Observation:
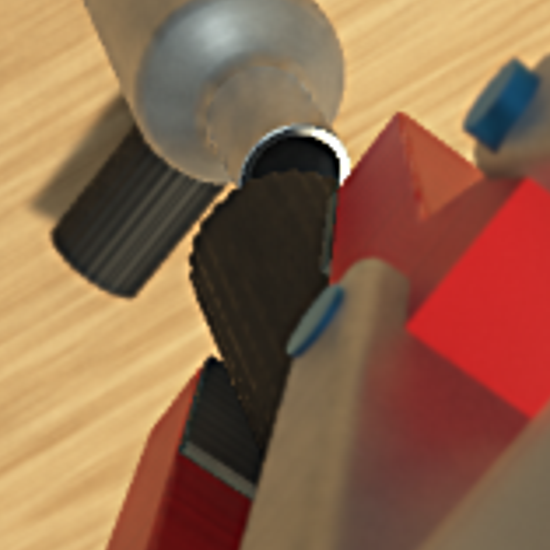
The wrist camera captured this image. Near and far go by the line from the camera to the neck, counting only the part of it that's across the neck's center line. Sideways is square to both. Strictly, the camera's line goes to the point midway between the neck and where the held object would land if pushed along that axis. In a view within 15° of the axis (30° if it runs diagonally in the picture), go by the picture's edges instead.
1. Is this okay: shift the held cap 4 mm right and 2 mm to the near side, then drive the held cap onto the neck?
Yes. It's already straight, so go ahead.
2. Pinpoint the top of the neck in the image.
(296, 178)
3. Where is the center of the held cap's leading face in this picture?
(281, 254)
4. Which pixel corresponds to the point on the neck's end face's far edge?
(319, 220)
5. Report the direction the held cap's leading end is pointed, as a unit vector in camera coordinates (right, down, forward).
[-0.32, -0.54, 0.78]
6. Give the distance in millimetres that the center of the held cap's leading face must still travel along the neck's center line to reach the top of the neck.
7 mm
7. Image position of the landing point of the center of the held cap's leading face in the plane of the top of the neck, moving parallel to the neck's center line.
(262, 218)
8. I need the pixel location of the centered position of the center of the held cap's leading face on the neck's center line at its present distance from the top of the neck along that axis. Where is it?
(316, 212)
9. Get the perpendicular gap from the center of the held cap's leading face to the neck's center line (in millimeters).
5 mm
